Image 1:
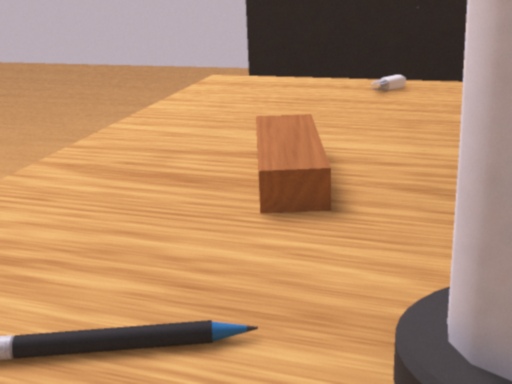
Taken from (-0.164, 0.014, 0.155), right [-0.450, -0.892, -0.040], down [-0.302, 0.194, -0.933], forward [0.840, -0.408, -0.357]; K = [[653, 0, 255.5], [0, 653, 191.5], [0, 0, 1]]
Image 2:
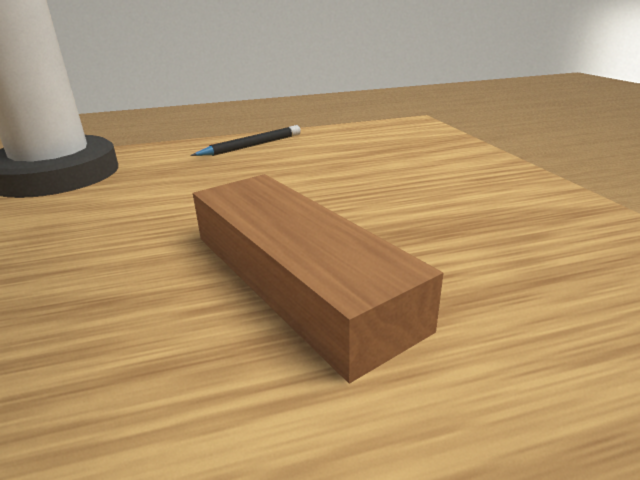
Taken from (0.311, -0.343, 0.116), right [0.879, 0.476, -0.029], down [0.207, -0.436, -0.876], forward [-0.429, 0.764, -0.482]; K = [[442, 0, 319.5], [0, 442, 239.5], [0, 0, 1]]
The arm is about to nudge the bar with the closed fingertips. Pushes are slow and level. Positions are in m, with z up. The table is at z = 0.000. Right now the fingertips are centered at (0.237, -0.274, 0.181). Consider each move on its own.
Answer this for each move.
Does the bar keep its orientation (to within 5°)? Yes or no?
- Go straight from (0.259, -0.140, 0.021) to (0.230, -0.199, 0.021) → No
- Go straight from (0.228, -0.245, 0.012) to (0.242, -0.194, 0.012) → No
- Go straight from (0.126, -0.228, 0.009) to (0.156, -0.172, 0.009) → No
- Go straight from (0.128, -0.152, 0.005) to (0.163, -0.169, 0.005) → Yes
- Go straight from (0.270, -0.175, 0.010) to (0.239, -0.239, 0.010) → No
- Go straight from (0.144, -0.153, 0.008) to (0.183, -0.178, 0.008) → Yes
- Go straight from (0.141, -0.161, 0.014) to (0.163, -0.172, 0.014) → Yes
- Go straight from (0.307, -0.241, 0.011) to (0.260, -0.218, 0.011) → Yes
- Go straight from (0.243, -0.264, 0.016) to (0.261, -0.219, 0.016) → No
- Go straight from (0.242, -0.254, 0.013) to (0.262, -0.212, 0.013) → No
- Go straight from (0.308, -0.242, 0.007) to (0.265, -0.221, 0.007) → Yes
